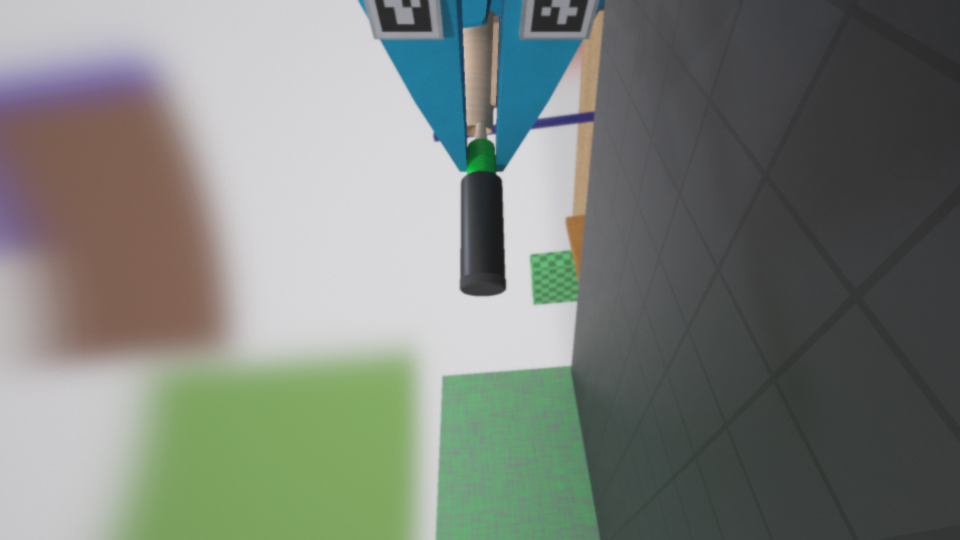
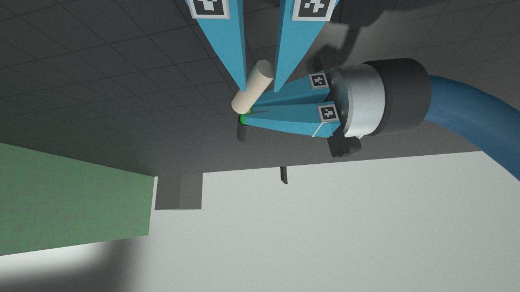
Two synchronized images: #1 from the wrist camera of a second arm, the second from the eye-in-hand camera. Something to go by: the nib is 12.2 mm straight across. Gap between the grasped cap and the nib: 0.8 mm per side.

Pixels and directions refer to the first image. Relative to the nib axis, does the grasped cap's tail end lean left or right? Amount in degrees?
3° right
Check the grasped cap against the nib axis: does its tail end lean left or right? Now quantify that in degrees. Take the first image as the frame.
3° right
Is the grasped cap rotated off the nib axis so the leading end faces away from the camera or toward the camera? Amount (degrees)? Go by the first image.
22° away
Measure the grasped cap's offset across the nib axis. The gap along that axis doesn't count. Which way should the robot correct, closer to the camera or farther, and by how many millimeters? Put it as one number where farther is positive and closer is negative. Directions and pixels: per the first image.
-8 mm
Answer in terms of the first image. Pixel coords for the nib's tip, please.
(480, 125)
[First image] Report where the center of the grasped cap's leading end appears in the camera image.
(474, 130)
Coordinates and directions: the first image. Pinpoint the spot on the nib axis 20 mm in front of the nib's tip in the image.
(480, 86)
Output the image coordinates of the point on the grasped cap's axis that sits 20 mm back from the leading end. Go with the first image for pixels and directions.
(476, 84)
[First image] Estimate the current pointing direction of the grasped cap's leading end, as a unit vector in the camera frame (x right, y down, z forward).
[-0.04, 1.00, 0.04]
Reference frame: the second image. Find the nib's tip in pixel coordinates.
(248, 105)
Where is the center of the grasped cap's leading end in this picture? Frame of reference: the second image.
(239, 106)
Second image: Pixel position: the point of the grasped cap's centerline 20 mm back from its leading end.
(249, 92)
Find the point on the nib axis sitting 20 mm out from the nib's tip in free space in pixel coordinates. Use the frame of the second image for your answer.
(249, 92)
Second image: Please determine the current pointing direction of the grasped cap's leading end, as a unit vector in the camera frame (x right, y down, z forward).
[-0.47, 0.40, 0.79]
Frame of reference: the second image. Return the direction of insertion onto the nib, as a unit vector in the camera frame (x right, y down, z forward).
[-0.12, 0.35, 0.93]
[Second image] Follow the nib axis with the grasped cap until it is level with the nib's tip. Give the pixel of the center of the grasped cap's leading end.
(239, 108)
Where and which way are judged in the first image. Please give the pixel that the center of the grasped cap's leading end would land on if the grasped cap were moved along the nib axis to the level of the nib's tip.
(474, 137)
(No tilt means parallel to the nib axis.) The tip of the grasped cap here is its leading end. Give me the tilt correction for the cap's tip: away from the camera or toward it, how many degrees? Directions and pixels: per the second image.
Away from the camera, 8°
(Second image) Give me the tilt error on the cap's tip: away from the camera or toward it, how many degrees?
Toward the camera, 8°
